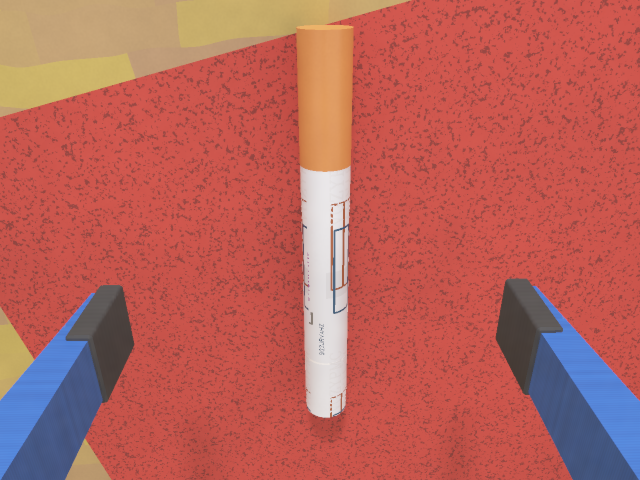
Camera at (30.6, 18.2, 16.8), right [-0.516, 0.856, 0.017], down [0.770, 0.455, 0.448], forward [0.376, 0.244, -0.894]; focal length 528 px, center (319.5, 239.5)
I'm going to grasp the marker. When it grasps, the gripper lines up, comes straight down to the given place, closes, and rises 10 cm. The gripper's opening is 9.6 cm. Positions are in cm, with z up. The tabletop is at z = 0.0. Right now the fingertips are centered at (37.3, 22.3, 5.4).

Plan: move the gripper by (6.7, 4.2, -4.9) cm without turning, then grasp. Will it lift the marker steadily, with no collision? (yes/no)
yes
